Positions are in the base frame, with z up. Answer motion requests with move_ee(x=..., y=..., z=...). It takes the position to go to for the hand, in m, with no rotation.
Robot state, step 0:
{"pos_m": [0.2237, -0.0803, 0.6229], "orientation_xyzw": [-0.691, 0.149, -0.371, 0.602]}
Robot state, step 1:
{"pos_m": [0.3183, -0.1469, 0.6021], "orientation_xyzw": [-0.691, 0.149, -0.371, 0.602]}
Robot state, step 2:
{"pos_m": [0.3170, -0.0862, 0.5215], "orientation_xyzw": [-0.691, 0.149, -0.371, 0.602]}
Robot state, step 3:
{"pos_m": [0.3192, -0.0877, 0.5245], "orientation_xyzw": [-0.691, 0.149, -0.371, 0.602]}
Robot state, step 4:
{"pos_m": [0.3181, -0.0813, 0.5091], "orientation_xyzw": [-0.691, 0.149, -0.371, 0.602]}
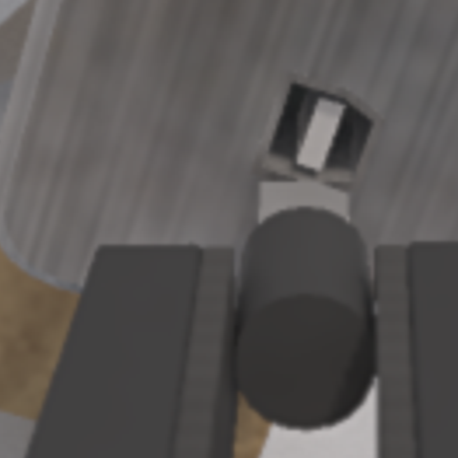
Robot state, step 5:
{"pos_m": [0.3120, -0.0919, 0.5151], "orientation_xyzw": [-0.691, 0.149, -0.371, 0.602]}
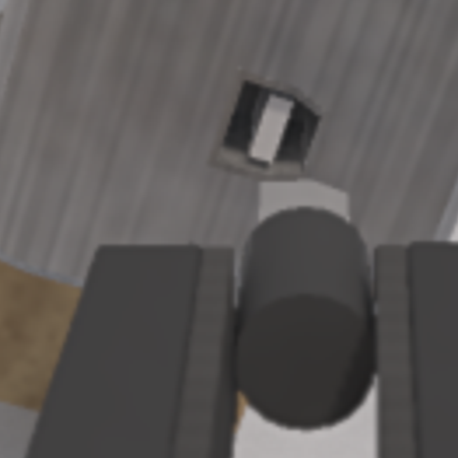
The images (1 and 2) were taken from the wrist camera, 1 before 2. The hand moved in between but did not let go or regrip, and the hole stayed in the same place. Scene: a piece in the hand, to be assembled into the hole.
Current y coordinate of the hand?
-0.0919

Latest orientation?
[-0.691, 0.149, -0.371, 0.602]

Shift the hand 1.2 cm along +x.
move_ee(x=0.3240, y=-0.0919, z=0.5151)
